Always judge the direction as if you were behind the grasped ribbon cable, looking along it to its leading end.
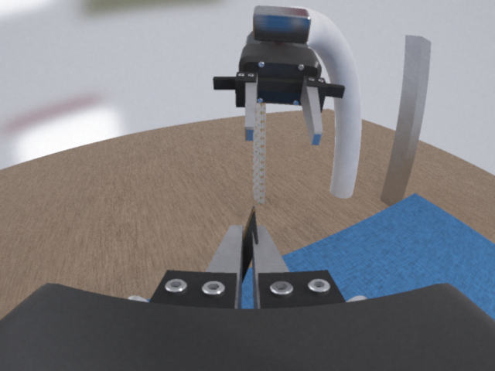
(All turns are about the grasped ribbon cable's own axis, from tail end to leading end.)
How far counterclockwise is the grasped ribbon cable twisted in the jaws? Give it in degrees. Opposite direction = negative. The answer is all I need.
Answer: -18
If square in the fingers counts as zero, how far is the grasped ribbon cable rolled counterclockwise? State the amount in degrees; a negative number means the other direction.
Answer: -18
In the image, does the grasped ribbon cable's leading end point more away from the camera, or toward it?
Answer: away
